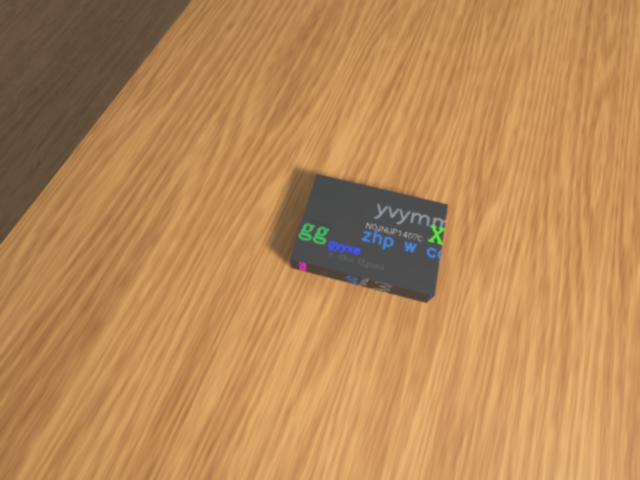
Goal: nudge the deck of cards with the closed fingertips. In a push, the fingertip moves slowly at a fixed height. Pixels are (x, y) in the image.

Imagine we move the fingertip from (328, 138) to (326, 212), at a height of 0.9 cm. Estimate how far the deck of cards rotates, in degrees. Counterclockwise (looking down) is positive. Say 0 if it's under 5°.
29
